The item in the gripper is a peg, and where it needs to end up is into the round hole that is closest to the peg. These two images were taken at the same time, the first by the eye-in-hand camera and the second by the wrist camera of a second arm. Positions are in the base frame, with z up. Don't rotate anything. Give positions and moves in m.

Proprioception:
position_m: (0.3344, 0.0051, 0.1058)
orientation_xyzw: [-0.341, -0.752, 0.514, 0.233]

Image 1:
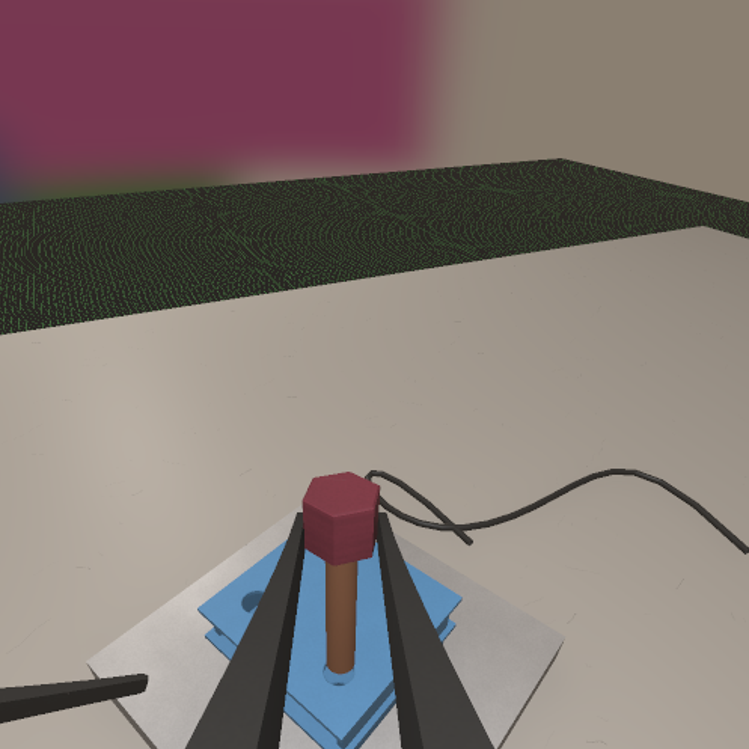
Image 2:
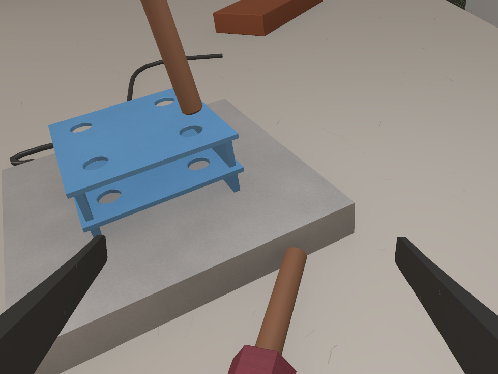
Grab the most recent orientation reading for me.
[-0.341, -0.752, 0.514, 0.233]
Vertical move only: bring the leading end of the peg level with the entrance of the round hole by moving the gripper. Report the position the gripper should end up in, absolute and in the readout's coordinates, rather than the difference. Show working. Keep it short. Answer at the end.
Now at (0.3344, 0.0051, 0.1058)
Move by (0.0000, 0.0000, -0.0089)
x: 0.3344 + 0.0000 = 0.3344
y: 0.0051 + 0.0000 = 0.0051
z: 0.1058 - 0.0089 = 0.0969
Answer: (0.3344, 0.0051, 0.0969)
